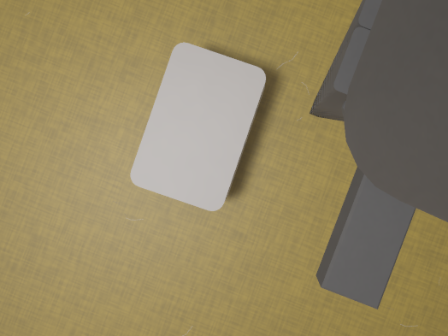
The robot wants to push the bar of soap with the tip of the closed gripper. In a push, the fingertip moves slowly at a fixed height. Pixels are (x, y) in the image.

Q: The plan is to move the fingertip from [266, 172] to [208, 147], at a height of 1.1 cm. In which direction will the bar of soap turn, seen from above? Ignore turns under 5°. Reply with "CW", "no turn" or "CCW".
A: CW
